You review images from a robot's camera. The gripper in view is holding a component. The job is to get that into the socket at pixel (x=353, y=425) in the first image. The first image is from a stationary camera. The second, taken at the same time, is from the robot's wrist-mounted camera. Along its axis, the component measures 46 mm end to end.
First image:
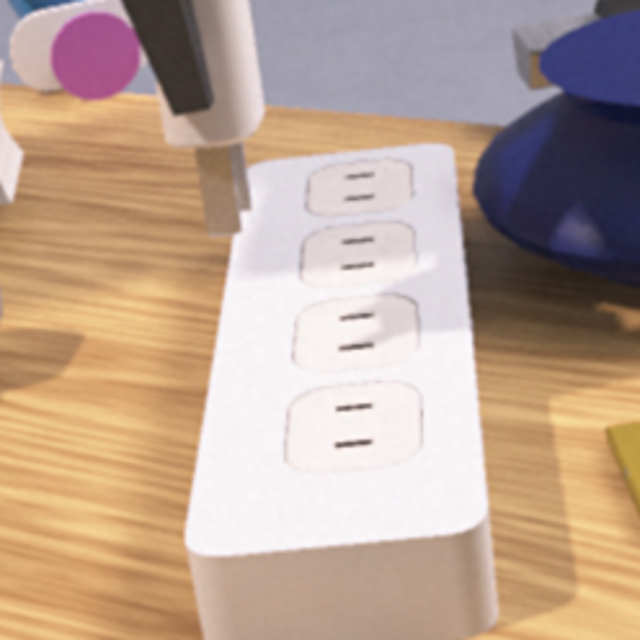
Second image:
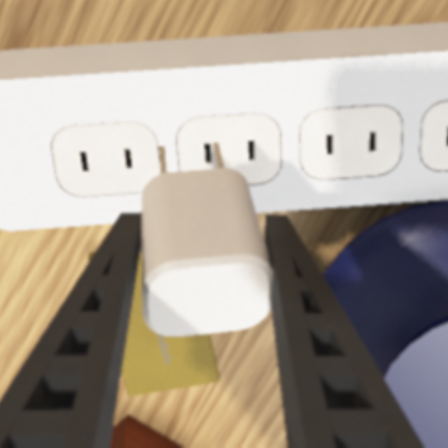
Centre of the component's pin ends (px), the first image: (231,223)
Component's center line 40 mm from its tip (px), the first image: (198,12)
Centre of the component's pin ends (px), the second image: (189,154)
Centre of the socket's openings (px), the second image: (106,160)
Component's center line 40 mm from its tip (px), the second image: (205,274)
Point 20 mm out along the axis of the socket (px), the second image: (95,203)
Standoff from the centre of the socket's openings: 30.2 mm
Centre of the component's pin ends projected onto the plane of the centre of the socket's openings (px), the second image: (191,94)
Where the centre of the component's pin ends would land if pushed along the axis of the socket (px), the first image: (254,365)
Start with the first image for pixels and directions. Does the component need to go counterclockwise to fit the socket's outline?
Yes
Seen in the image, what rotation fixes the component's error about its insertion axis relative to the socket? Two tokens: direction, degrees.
anticlockwise 4
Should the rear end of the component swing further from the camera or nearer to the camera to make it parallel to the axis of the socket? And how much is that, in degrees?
Nearer, 6 degrees
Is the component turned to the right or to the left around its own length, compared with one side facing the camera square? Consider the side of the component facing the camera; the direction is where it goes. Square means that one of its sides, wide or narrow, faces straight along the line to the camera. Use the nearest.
Left
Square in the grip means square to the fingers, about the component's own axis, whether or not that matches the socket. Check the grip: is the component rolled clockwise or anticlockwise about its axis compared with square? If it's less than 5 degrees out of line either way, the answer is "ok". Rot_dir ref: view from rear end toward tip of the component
ok
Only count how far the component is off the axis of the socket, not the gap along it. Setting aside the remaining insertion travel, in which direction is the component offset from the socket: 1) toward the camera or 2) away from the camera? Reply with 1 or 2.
2
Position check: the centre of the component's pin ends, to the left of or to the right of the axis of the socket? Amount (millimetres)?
Left, 16.4 mm
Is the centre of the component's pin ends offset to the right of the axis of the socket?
No
